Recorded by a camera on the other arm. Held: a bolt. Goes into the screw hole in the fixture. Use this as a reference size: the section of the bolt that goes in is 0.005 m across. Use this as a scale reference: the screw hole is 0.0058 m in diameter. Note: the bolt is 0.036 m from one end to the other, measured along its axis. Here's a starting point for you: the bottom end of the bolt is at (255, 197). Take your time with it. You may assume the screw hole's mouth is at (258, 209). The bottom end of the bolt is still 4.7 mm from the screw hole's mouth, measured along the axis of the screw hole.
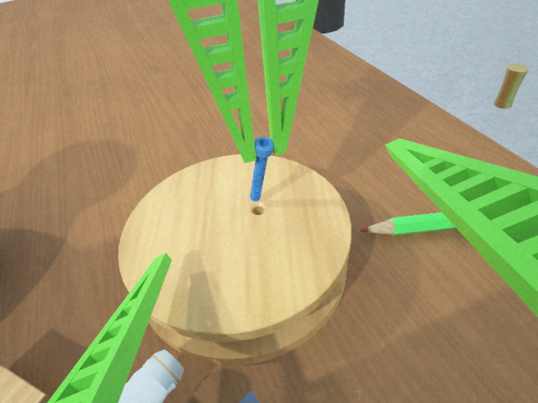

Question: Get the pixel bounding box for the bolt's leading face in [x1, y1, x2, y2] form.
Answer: [249, 193, 260, 201]
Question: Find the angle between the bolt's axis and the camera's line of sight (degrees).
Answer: 37 degrees
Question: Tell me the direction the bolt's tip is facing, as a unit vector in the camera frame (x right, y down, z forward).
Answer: [-0.13, 0.57, 0.81]
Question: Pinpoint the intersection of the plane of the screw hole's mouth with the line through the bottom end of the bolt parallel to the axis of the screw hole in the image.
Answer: (256, 204)
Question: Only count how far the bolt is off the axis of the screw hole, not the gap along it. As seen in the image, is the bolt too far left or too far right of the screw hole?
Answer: Too far left
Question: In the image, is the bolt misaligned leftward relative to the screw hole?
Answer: Yes
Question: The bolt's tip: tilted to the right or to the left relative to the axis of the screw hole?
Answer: left
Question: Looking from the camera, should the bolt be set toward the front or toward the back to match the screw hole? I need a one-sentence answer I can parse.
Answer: It should be set toward the front.
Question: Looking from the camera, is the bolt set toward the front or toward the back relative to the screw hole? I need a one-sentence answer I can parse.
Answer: It is set toward the back.
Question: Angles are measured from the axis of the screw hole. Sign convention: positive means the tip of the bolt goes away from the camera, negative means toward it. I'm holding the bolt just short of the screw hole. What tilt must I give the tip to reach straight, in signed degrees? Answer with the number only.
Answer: -11
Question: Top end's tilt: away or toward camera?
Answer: toward
